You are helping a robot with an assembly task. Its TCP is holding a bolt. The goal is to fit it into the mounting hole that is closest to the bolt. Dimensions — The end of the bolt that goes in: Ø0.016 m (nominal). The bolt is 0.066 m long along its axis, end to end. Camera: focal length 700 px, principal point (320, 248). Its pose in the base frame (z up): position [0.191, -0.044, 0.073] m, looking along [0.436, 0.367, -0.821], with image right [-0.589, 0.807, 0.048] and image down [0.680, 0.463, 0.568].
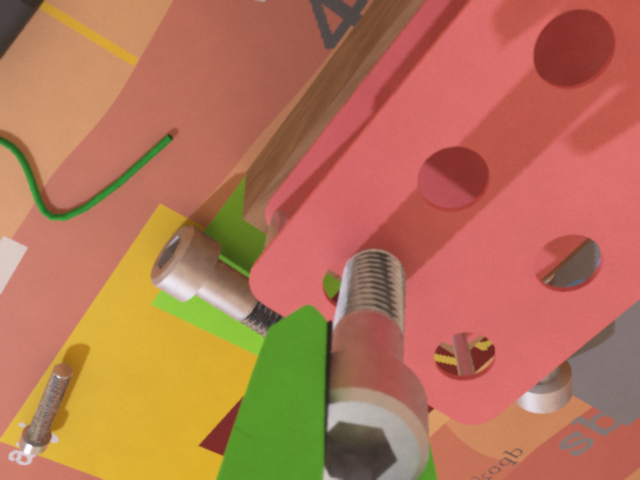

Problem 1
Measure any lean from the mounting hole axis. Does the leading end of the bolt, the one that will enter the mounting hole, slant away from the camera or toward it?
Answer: away
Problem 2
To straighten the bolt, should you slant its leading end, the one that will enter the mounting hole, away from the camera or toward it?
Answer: toward
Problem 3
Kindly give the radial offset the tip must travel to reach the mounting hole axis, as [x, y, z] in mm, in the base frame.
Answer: [6.2, -1.5, -0.2]
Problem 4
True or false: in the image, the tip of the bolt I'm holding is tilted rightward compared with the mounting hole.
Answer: True
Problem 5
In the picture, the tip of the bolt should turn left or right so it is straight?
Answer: left
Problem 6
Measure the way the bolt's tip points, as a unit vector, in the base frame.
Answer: [0.03, 0.23, -0.97]
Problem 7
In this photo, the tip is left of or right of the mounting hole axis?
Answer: right
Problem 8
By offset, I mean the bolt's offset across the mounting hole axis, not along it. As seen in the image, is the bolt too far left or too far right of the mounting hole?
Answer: Too far right
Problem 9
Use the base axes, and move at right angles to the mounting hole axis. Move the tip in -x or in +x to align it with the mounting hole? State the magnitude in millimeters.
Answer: +x, 6.2 mm
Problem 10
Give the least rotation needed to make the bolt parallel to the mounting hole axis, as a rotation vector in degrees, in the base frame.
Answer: [-7, 2, 0]
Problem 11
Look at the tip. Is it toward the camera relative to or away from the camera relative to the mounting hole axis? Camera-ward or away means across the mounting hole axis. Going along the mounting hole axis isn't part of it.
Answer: toward
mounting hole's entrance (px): (355, 286)
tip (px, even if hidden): (374, 275)
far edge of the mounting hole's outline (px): (355, 312)
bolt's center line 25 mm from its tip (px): (369, 326)
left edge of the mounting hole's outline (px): (322, 286)
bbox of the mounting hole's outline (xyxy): [322, 258, 387, 312]
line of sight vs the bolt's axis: 27.5°
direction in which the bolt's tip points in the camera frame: [0.12, -0.42, 0.90]
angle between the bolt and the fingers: 6.8°
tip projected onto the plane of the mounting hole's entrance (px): (374, 272)
